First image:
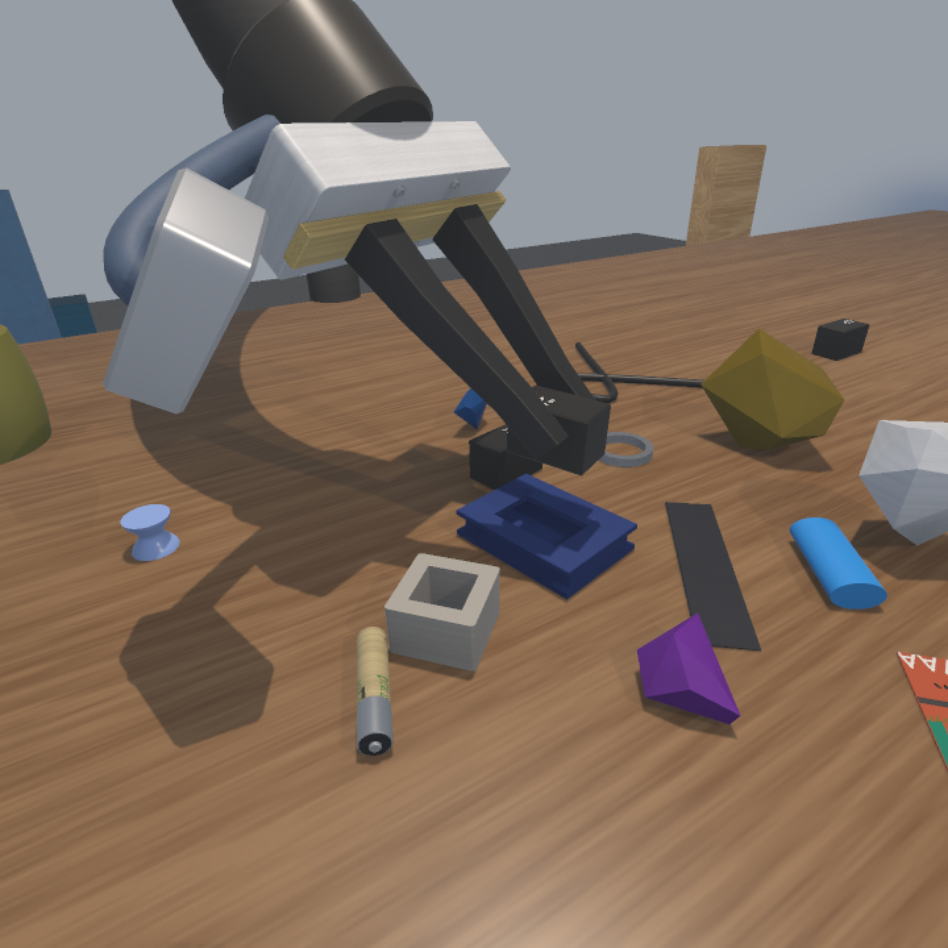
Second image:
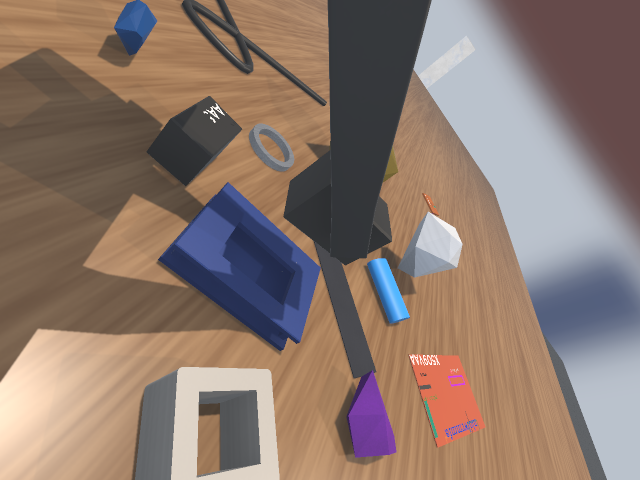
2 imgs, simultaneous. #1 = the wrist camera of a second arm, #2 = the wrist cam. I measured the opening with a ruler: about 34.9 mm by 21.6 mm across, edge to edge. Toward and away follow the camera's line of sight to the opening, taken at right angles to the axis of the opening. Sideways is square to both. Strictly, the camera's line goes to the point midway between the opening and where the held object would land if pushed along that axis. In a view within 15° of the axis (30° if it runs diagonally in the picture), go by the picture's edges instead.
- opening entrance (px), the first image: (540, 519)
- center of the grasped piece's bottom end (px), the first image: (555, 454)
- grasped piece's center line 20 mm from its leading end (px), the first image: (559, 409)
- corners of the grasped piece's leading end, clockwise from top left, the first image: (508, 452), (532, 434), (601, 456), (580, 475)
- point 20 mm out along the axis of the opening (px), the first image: (542, 479)
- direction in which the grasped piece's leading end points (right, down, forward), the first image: [-0.01, 0.86, 0.51]
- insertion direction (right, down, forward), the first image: [0.02, 0.87, 0.49]
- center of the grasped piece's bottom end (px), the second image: (316, 224)
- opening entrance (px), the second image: (260, 263)
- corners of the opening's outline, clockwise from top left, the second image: (239, 221), (295, 271), (283, 305), (218, 252)
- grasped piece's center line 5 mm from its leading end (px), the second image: (326, 218)
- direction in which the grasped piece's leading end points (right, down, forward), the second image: [-0.74, 0.44, 0.51]
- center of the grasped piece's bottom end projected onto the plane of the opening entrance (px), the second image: (268, 257)
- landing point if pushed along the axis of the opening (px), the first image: (552, 516)

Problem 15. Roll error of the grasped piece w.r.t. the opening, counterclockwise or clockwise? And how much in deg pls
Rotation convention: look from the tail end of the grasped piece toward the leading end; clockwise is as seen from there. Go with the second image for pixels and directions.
counterclockwise, 12°

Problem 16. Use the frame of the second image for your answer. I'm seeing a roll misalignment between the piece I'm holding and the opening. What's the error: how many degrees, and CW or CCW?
12° CCW

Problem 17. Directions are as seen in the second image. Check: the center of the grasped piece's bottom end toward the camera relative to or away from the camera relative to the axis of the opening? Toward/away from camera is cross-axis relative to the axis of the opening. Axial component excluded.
away

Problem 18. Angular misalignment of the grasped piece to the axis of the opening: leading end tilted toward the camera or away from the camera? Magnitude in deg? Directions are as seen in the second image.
toward, 1°

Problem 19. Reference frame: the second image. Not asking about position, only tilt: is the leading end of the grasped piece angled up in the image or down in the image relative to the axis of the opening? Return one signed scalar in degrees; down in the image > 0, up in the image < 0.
-2

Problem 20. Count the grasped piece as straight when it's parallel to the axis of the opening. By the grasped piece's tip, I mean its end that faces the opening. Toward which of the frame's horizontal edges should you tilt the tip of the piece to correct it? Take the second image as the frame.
Toward the bottom edge
